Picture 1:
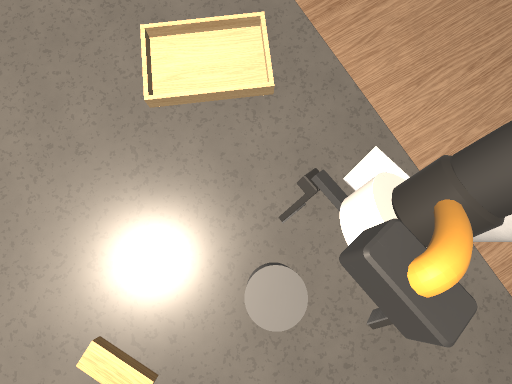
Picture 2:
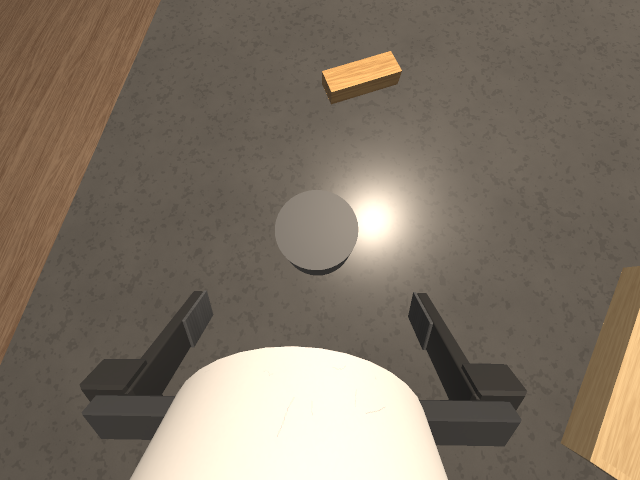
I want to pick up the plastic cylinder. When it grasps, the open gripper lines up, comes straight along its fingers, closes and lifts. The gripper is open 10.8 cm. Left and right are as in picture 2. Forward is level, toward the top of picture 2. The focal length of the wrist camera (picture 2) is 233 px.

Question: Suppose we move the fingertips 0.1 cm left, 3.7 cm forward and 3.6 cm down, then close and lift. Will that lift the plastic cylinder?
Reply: No.

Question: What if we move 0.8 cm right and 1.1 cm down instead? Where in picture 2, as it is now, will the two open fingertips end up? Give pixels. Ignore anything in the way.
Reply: [232, 302] and [417, 304]
